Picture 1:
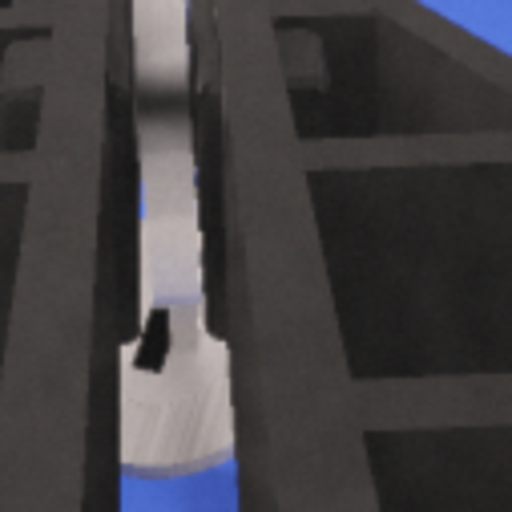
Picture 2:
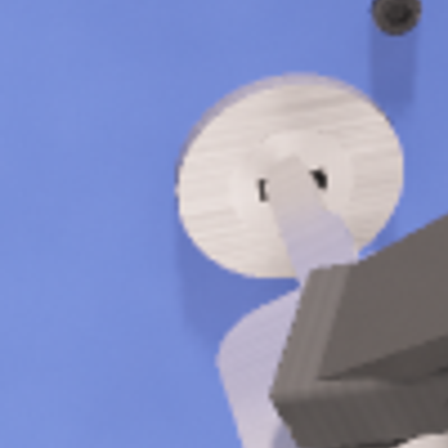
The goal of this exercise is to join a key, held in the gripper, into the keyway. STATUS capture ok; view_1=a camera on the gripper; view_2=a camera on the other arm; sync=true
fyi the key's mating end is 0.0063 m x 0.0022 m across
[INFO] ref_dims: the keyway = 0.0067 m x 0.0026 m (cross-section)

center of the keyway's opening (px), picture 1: [157, 334]
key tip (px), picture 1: [185, 340]
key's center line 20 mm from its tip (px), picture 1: [174, 187]
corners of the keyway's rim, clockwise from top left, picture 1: [154, 295], [185, 302], [161, 375], [129, 368]
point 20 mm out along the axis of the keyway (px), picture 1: [141, 181]
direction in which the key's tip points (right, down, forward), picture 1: [0.03, 0.72, 0.70]
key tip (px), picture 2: [291, 165]
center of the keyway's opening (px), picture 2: [292, 184]
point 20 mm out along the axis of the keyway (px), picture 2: [339, 303]
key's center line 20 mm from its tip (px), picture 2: [338, 282]
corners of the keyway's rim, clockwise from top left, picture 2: [257, 179], [325, 167], [327, 189], [259, 201]
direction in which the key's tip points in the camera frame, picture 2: [-0.31, -0.61, 0.73]
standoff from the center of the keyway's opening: 0.2 mm
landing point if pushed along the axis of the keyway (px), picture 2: [290, 164]
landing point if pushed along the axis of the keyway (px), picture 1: [185, 341]
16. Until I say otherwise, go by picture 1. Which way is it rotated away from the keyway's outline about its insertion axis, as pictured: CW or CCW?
CCW
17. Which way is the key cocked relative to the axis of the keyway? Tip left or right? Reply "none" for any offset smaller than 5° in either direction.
none
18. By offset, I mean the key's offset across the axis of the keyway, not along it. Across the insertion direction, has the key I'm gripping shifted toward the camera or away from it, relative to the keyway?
It has shifted toward the camera.
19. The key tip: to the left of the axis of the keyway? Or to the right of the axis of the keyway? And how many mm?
2.2 mm right
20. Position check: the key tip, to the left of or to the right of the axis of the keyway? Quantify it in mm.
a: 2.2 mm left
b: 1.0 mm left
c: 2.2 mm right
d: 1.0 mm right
c
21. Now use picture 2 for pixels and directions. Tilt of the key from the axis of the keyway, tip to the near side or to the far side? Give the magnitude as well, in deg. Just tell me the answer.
0°
